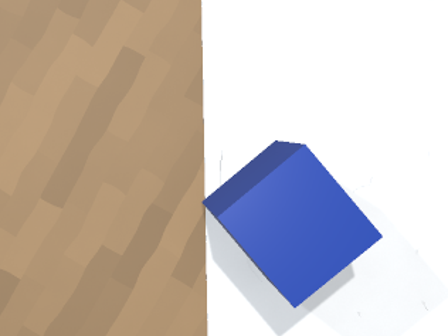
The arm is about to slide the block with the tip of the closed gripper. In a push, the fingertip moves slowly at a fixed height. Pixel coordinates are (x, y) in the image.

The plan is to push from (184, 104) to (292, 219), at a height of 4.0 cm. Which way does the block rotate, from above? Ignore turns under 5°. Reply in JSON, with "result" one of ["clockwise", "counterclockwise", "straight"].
{"result": "straight"}
